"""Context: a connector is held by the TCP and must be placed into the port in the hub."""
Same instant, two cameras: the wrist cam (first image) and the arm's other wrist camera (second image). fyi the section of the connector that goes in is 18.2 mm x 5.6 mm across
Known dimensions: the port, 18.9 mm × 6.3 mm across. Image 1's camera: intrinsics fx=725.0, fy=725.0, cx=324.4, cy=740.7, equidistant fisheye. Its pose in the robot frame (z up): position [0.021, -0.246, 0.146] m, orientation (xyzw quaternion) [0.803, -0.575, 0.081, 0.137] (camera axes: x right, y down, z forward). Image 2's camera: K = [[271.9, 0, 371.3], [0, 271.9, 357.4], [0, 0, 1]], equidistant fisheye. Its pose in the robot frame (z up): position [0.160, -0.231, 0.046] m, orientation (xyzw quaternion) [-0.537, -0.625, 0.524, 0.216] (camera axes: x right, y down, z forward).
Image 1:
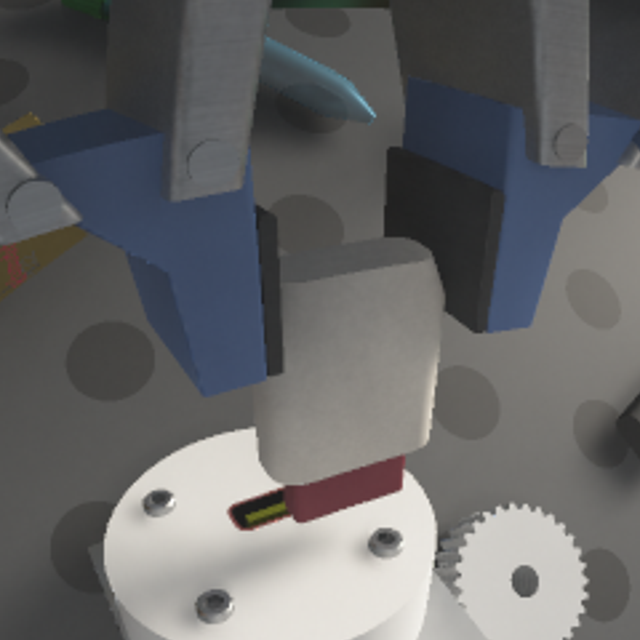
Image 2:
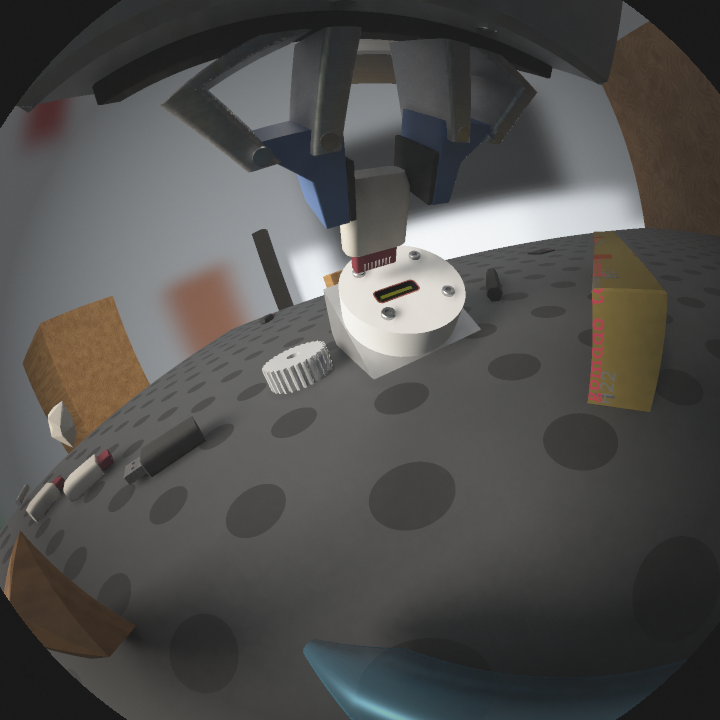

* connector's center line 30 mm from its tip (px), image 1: [347, 326]
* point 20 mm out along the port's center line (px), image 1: [281, 403]
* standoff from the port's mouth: 8 mm
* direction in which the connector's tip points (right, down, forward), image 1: [0.01, 0.47, 0.88]
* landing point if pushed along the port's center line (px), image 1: [343, 532]
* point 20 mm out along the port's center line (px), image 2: [400, 252]
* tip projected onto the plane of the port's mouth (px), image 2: [374, 278]
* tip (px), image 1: [344, 496]
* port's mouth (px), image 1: [287, 501]
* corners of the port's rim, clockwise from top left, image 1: [227, 508], [328, 474], [345, 495], [242, 531]
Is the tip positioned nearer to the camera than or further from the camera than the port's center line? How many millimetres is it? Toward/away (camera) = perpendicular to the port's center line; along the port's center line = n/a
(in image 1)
nearer, 8 mm
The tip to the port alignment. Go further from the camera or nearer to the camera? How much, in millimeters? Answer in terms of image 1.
further, 8 mm
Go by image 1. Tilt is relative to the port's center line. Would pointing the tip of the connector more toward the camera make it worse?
No
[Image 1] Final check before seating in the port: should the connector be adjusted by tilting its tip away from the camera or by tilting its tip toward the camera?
It should be adjusted by tilting its tip 2° toward the camera.
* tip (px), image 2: [374, 264]
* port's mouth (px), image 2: [396, 290]
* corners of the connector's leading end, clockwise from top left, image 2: [350, 266], [390, 255], [397, 262], [356, 274]
